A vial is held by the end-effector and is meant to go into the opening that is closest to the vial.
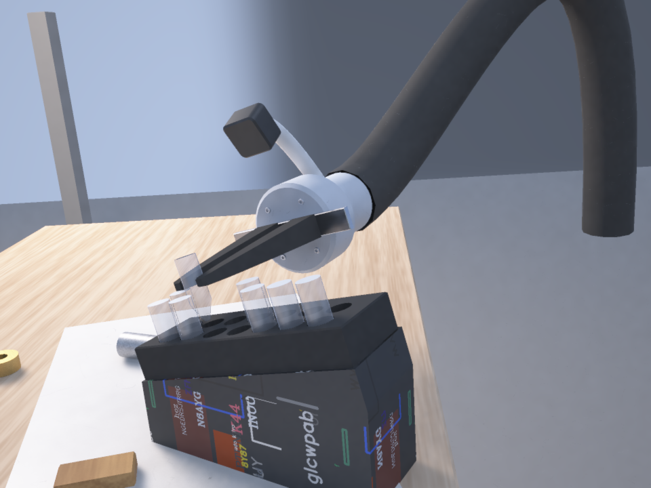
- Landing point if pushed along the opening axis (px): (209, 325)

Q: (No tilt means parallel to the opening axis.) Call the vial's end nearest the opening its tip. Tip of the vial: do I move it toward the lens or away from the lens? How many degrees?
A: Away from the lens, 9°

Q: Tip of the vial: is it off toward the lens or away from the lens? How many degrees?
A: Toward the lens, 9°
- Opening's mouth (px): (212, 323)
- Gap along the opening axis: 3.5 mm
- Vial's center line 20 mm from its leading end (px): (197, 291)
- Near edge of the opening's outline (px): (213, 325)

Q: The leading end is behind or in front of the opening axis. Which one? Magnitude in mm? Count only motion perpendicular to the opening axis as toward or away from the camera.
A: Hard to tell from this view: probably between 8.0 mm in front and 6.0 mm behind. I'd look again from closer, or from another side.
